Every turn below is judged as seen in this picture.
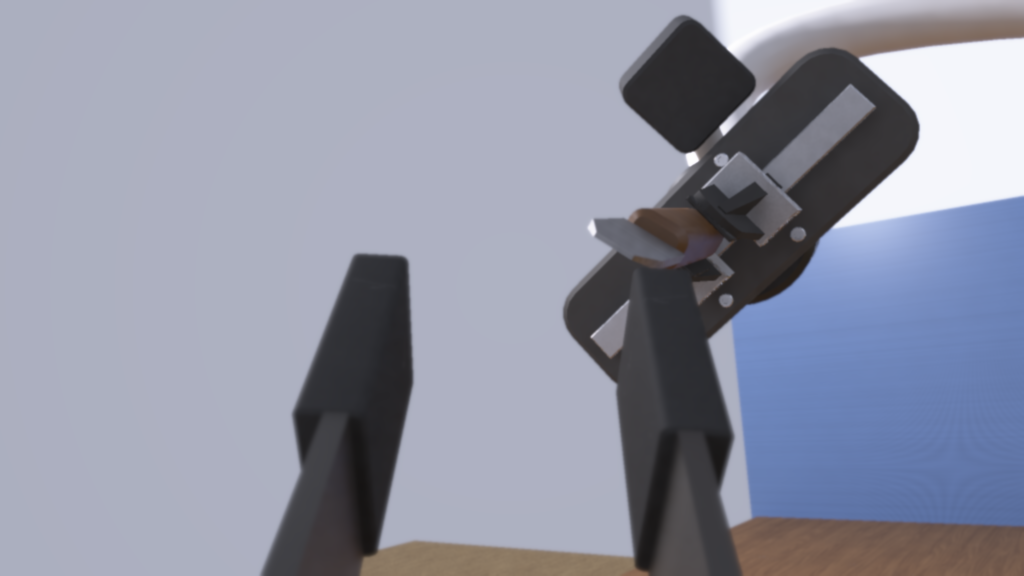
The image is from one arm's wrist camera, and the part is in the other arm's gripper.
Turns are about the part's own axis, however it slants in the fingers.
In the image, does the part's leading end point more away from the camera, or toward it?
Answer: Toward

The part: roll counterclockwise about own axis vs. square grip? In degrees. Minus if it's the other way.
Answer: 14

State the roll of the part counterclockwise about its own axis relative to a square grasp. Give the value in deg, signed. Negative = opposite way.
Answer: 14
